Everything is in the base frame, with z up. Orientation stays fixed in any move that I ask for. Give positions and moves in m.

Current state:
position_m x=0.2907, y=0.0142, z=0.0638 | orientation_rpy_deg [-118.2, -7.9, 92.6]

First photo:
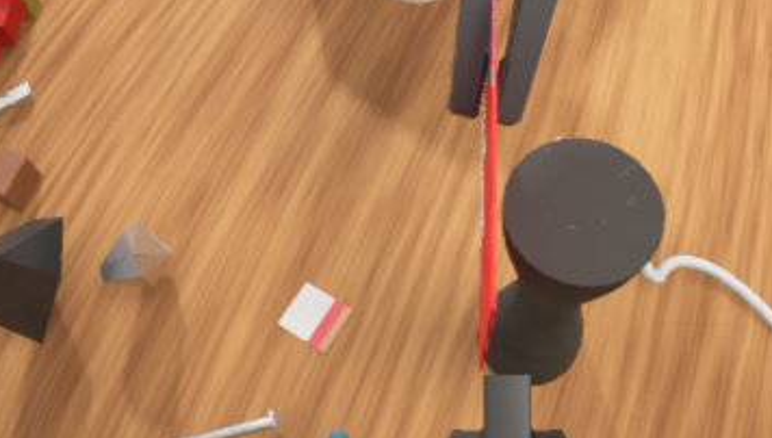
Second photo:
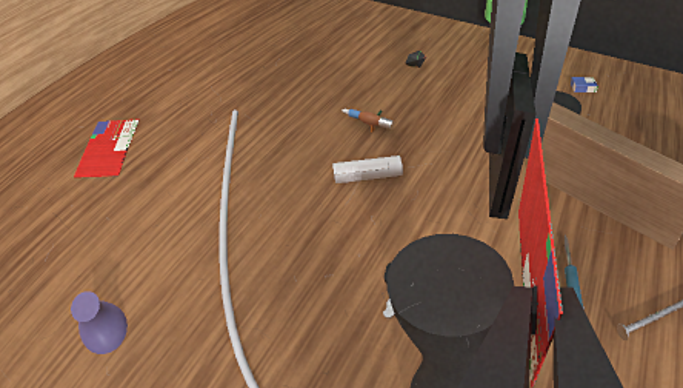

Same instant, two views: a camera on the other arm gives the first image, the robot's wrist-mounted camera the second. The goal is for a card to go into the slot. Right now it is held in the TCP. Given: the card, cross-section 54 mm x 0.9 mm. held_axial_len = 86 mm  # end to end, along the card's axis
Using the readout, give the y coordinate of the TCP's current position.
0.0142

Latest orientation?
[-118.2, -7.9, 92.6]
